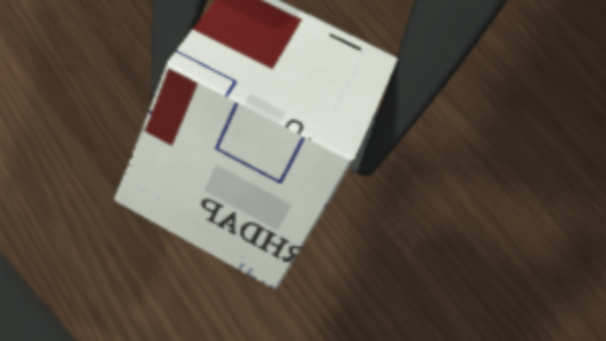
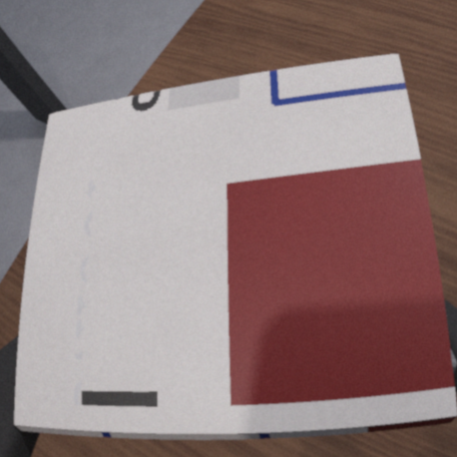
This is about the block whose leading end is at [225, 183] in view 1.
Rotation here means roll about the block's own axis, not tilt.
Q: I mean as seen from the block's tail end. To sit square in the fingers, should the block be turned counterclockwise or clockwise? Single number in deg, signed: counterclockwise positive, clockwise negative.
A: -13.0

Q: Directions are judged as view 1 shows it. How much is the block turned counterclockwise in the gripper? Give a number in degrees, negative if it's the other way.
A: -13.0

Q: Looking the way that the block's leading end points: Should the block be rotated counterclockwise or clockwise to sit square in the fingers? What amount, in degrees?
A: clockwise, 13.0 deg

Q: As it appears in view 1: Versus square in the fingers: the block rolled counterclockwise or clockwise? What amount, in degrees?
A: clockwise, 13.0 deg
